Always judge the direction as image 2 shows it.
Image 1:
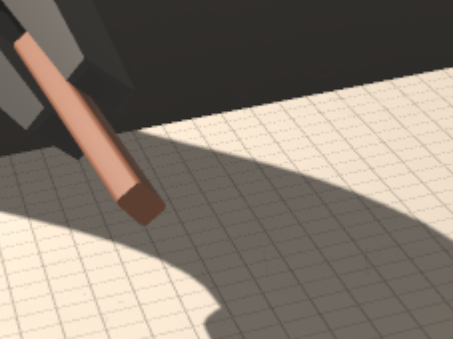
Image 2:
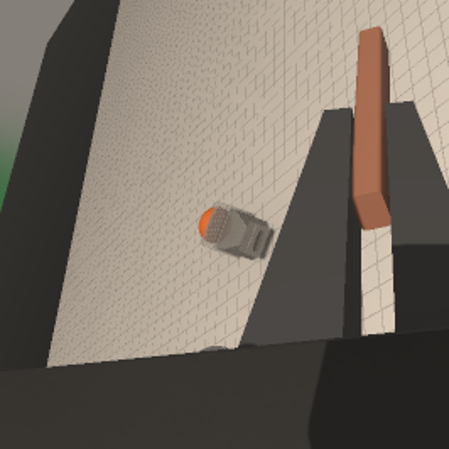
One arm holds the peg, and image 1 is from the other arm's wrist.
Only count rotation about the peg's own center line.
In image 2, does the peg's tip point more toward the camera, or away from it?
away
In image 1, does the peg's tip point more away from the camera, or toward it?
toward
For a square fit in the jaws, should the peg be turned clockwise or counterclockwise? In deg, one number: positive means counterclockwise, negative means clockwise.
-10
